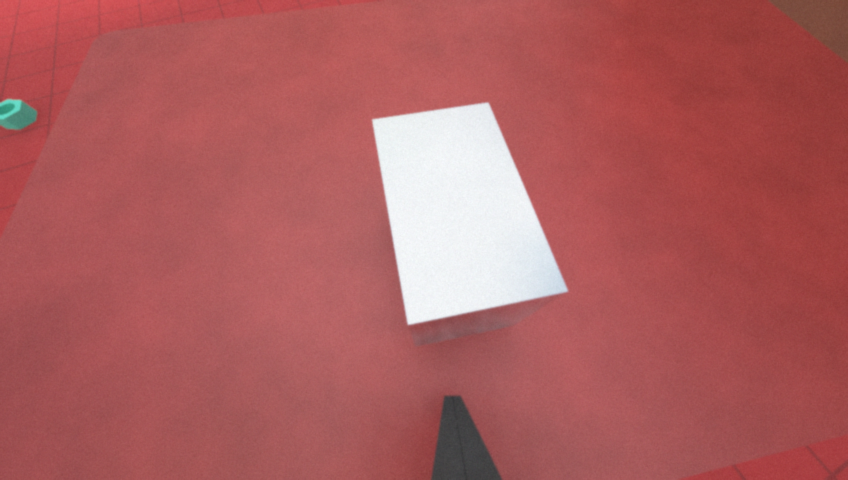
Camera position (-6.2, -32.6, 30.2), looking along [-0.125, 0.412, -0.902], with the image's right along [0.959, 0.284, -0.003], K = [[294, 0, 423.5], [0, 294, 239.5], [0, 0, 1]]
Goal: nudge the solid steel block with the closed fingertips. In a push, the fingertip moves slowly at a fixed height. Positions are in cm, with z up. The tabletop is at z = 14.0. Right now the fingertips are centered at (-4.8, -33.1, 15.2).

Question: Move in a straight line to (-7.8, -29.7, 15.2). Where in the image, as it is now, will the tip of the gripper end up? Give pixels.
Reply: (410, 309)

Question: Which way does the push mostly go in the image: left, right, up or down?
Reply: up

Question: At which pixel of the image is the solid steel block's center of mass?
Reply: (449, 232)

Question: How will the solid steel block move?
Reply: It slides, and turns clockwise by about 15° (seen from above).
